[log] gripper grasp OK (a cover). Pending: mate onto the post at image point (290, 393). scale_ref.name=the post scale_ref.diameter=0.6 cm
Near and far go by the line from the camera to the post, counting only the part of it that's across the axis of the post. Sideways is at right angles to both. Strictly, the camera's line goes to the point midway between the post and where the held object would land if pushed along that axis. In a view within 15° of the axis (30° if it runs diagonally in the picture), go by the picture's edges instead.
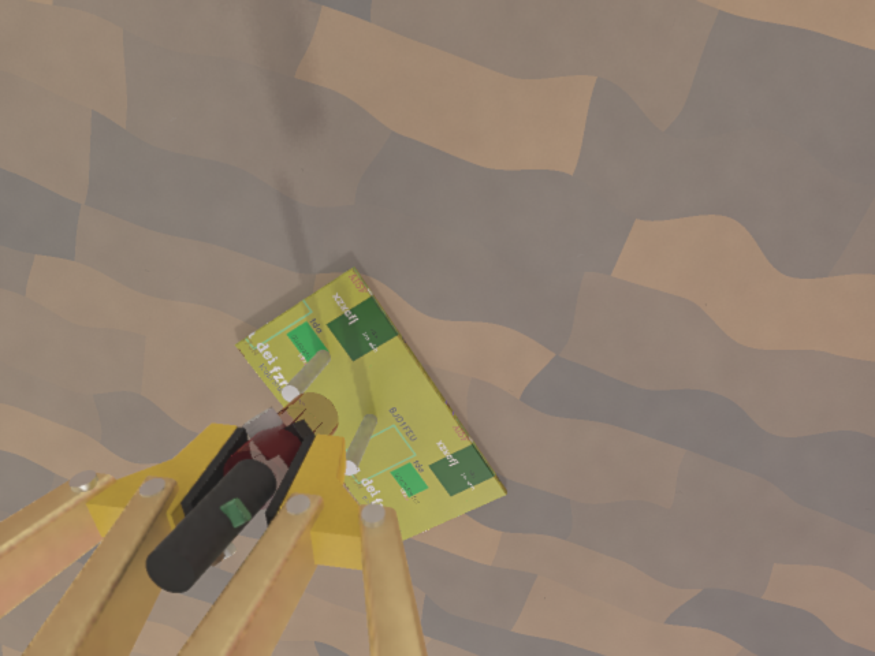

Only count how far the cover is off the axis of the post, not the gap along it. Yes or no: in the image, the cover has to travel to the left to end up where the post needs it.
Yes

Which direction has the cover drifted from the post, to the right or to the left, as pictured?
It has drifted to the right.

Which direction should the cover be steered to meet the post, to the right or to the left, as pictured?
It should be steered to the left.

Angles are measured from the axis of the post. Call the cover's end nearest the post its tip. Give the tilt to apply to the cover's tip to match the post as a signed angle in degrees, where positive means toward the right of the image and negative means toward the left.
-4°

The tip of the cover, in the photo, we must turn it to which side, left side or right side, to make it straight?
left

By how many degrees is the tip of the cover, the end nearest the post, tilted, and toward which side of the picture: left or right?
4° to the right
